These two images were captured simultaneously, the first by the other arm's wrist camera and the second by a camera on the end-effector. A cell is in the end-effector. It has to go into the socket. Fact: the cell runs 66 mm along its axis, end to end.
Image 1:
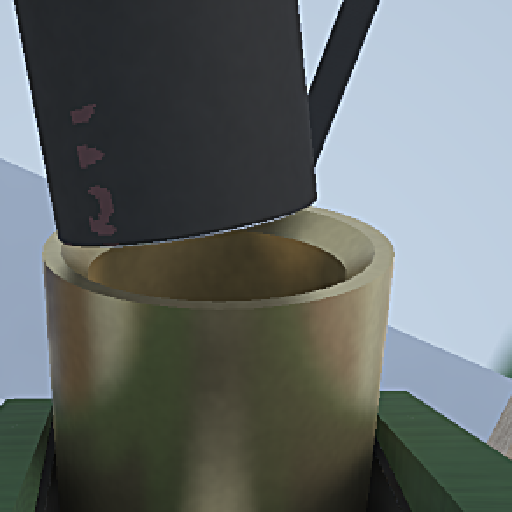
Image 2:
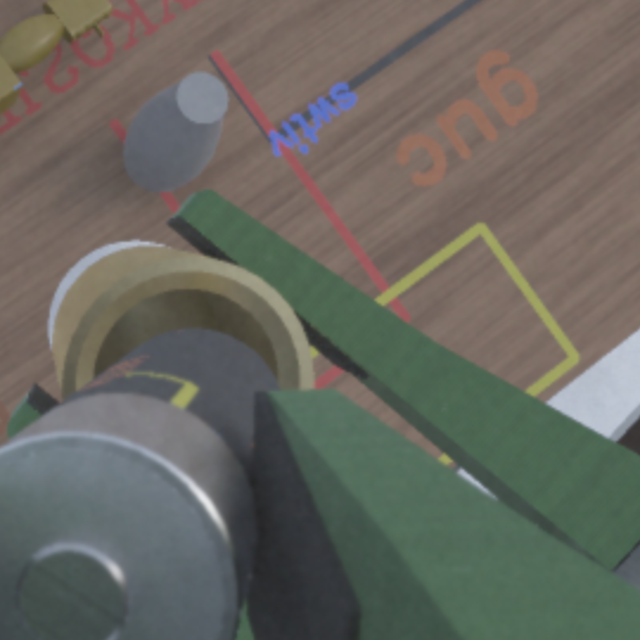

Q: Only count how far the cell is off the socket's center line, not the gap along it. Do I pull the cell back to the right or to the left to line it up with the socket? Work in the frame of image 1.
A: right
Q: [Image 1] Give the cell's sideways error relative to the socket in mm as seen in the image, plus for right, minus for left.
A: -2 mm
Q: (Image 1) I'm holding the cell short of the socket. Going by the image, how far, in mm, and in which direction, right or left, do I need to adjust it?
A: 2 mm, right
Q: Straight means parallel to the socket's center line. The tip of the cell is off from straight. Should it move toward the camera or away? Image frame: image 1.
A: away
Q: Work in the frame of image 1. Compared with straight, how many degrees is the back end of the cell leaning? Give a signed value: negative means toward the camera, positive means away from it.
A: +9°
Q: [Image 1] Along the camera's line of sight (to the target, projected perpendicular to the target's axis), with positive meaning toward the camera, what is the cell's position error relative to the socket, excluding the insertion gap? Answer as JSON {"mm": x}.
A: {"mm": 2}
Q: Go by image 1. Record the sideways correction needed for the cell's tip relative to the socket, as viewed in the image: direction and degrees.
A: Left, 9°
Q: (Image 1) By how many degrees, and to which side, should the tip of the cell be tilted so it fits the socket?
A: 9° to the left
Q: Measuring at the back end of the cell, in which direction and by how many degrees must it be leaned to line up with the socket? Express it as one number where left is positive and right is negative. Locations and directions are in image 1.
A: -9°
